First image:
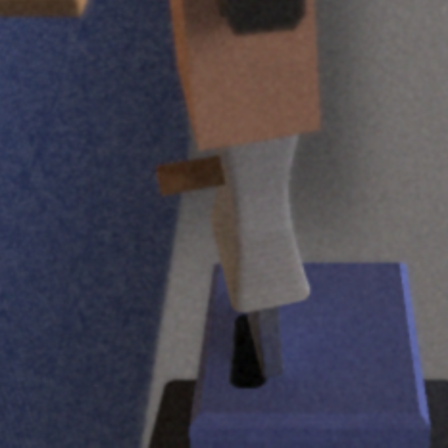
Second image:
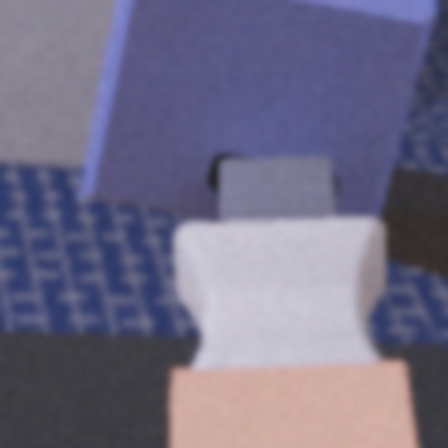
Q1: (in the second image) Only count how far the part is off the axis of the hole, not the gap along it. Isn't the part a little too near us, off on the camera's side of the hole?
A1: Yes

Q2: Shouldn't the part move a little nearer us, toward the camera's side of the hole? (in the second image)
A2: No

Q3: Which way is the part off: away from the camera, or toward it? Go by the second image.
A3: toward

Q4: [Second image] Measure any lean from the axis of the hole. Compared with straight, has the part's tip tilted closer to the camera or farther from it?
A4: Closer to the camera.

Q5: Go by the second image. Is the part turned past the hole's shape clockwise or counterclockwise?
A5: counterclockwise

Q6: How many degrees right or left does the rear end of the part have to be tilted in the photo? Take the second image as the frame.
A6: 2° left.
